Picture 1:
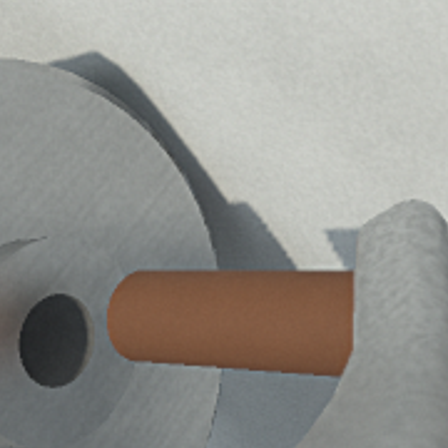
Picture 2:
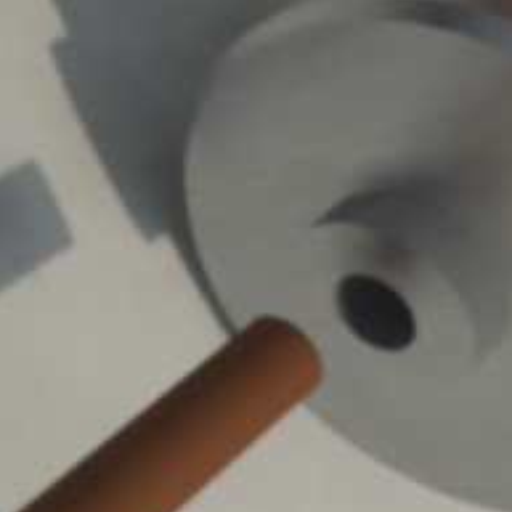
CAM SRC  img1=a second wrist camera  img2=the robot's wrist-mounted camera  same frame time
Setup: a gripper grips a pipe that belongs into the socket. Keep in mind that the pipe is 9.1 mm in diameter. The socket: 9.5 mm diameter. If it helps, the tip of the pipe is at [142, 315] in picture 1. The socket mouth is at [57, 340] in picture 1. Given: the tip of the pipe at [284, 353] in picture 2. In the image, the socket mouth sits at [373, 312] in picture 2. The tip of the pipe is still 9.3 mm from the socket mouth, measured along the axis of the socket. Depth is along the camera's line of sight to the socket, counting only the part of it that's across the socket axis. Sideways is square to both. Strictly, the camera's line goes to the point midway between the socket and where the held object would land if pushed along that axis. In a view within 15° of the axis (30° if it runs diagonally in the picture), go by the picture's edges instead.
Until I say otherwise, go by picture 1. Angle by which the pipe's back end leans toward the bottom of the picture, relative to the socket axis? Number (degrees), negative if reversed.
3

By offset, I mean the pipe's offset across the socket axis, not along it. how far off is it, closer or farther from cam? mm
farther, 3.9 mm

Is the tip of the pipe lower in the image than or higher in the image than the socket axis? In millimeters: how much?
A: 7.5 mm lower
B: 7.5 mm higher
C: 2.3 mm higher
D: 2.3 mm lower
C

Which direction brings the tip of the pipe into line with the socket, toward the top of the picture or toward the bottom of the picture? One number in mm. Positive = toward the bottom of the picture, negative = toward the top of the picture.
2.3
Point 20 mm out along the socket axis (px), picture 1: [177, 338]
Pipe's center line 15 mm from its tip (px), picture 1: [240, 318]
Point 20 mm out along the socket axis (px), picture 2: [258, 424]
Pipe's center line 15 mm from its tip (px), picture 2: [191, 432]
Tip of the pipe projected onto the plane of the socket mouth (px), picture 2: [335, 305]
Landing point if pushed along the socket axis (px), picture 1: [89, 317]
